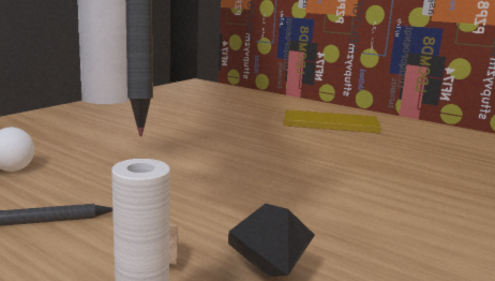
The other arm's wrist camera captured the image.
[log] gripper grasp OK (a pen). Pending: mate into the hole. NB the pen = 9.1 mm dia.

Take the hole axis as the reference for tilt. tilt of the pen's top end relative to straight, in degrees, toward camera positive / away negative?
-10.2°

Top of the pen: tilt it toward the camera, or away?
Toward

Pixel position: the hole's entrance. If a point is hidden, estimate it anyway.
[140, 167]

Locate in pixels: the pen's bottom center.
[140, 136]

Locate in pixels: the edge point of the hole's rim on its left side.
[126, 168]

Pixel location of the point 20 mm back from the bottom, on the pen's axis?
[140, 80]

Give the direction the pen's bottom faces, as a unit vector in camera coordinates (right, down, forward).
[0.00, 0.99, 0.14]

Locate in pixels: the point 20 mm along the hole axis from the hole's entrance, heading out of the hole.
[140, 114]

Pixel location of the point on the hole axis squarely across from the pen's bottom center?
[140, 137]

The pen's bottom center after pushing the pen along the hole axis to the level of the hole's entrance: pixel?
[141, 167]

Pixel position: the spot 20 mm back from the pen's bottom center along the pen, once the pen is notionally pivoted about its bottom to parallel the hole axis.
[140, 81]
